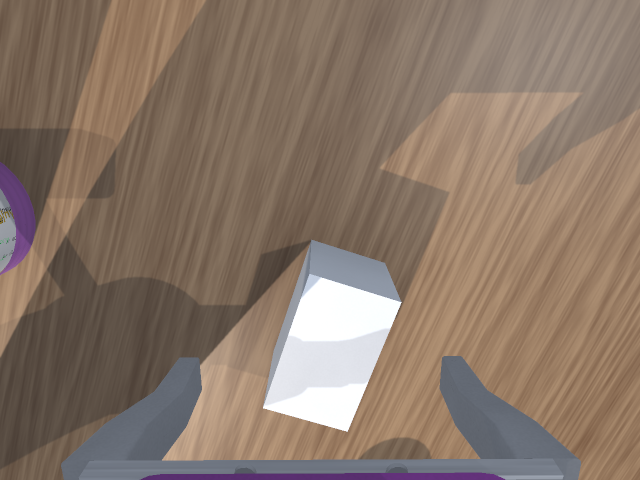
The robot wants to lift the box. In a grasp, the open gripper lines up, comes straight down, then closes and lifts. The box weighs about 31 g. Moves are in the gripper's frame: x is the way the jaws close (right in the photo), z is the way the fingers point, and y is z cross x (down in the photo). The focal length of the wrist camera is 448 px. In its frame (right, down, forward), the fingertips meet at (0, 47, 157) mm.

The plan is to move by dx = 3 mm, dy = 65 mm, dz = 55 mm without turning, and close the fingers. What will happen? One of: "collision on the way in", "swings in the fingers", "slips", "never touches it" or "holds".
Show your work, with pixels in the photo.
Open fingertips: (243, 424) and (408, 423)
Their height above the table: 24 mm
Way in: clear.
Between the pads: nothing. They close 9 mm to the side of it.
Answer: never touches it
